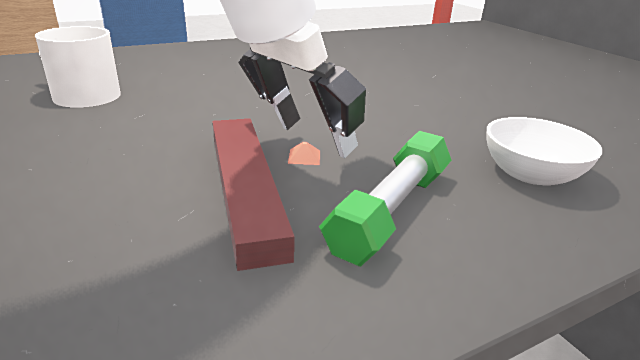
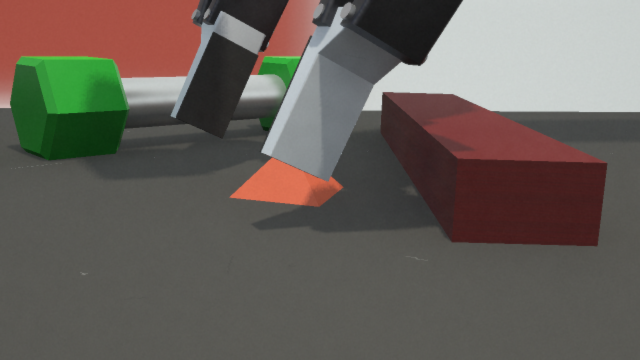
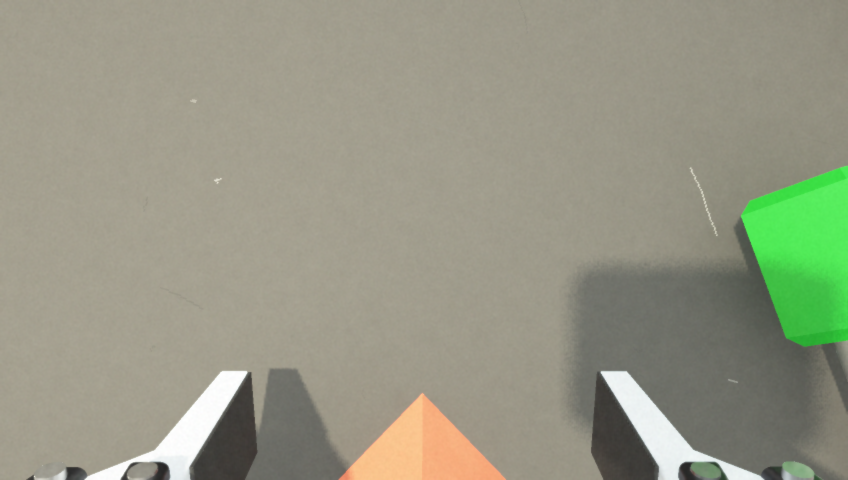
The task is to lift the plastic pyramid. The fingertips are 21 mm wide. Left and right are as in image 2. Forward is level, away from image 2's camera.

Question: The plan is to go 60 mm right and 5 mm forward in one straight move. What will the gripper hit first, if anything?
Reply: The bar
